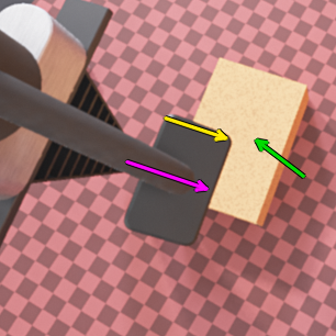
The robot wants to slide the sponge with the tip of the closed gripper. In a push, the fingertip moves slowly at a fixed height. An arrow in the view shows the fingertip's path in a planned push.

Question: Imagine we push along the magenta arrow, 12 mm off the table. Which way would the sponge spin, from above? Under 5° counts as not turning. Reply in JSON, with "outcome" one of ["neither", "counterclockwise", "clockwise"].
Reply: {"outcome": "counterclockwise"}
